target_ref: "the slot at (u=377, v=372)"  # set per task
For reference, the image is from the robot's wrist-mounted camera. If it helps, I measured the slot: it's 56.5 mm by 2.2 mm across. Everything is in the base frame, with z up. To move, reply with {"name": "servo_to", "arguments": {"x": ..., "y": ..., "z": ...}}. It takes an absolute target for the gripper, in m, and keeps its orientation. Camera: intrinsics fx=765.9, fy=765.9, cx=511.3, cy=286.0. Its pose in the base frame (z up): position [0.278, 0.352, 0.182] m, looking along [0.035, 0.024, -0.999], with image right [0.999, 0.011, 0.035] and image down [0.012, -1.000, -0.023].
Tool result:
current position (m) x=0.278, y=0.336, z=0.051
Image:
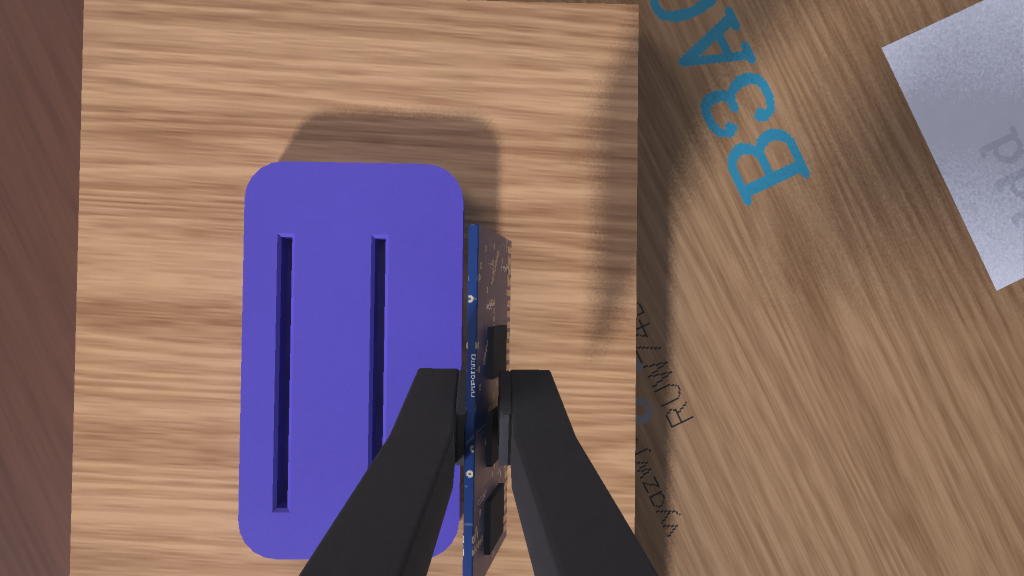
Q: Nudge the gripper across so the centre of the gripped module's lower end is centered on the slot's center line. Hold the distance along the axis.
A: {"name": "servo_to", "arguments": {"x": 0.252, "y": 0.337, "z": 0.051}}
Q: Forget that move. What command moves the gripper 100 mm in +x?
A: {"name": "servo_to", "arguments": {"x": 0.378, "y": 0.336, "z": 0.051}}
